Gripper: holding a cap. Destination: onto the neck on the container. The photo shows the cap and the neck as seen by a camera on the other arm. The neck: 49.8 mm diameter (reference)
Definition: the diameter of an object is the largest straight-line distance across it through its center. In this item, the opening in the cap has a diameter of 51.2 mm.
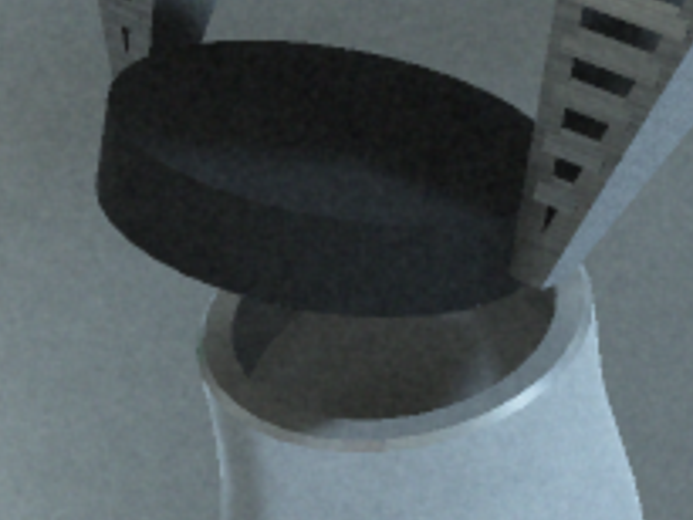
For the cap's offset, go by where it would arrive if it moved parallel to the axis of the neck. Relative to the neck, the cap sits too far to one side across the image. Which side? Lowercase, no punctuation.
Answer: left
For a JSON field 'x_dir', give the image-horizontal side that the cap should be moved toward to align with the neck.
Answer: right
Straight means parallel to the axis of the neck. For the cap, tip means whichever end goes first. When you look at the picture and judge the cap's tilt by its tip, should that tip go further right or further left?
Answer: The tip should go further right.
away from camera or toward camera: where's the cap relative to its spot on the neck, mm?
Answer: away from camera, 3.8 mm
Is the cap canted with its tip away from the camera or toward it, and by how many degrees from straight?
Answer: Tip toward the camera, 10°
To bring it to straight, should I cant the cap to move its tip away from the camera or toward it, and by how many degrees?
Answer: Tip away from the camera, 10°
